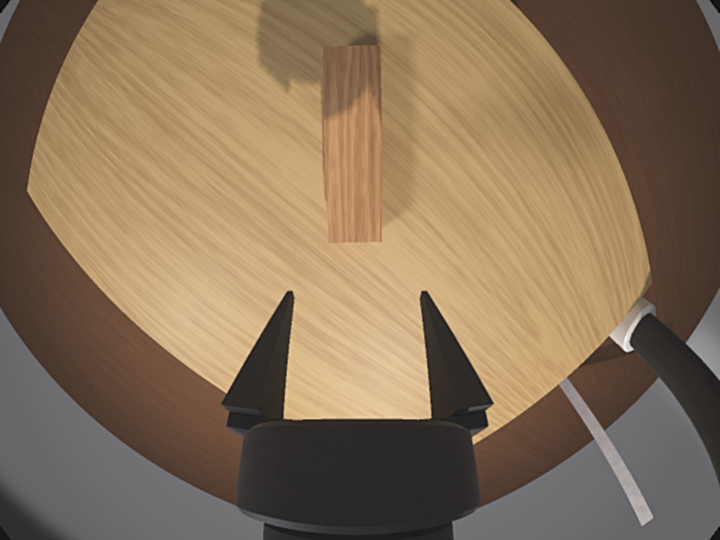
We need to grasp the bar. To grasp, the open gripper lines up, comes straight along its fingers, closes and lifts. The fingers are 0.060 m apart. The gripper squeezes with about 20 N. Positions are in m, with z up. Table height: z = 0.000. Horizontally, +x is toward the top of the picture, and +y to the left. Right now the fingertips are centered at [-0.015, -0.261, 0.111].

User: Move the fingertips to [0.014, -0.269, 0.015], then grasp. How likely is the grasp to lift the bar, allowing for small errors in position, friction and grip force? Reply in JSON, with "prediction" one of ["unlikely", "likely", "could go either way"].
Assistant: {"prediction": "could go either way"}

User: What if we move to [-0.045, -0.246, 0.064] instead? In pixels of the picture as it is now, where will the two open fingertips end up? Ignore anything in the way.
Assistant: [291, 299] and [380, 300]

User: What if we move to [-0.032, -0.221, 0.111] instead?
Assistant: [228, 320] and [339, 324]

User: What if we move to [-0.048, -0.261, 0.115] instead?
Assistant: [300, 352] and [415, 352]

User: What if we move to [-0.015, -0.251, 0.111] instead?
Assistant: [274, 294] and [400, 294]

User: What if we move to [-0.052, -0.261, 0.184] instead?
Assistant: [274, 478] and [441, 477]

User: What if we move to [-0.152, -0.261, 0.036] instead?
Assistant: [326, 381] and [388, 381]

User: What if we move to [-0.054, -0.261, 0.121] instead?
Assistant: [299, 368] and [415, 368]

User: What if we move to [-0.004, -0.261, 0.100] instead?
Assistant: [295, 263] and [418, 263]
